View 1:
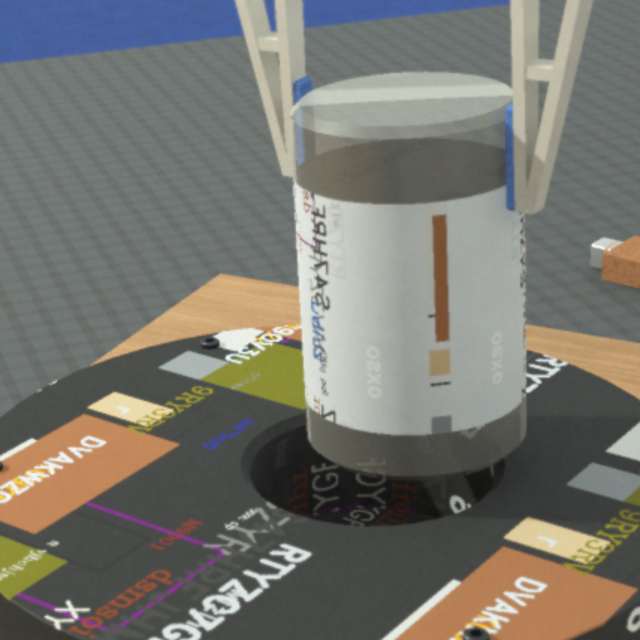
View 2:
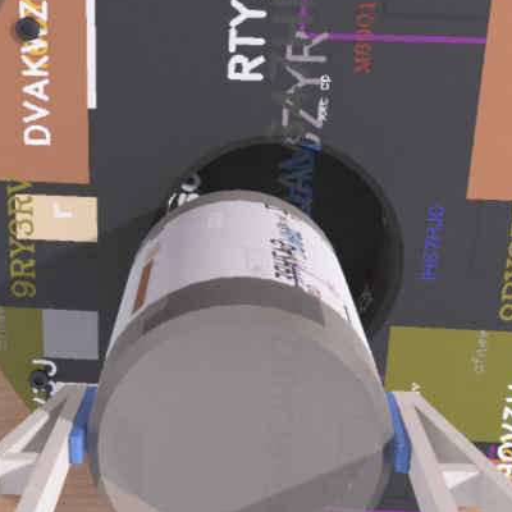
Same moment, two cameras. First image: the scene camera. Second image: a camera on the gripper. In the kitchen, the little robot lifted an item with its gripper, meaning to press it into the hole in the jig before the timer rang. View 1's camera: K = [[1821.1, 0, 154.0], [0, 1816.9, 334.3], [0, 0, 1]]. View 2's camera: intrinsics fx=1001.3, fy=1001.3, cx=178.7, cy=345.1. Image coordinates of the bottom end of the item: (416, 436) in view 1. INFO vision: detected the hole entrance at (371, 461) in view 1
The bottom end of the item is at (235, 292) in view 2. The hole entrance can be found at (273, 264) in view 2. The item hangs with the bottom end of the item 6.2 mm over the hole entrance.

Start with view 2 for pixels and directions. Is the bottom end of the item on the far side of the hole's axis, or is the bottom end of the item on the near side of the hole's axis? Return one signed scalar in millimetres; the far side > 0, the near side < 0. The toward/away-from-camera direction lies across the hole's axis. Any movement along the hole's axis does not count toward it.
5.2
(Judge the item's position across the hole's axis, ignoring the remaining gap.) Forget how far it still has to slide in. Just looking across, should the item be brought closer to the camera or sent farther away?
closer
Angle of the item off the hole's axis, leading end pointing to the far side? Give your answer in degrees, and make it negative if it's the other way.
-0.5
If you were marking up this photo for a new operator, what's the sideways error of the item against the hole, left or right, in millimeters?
Left, 8.2 mm
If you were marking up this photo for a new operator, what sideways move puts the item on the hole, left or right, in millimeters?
Right, 8.2 mm
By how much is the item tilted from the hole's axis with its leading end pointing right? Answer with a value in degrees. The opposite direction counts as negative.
-2.6
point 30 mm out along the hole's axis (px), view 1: (370, 337)
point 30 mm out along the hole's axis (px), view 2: (273, 307)
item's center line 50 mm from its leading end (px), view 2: (237, 384)
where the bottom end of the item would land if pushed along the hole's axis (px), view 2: (236, 284)
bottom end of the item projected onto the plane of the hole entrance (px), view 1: (416, 461)
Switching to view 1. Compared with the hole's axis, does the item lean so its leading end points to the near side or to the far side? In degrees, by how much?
near side, 1.9°
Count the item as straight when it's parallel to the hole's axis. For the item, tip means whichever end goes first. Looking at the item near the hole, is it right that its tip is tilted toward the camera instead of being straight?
Yes
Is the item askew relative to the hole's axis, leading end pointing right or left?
right
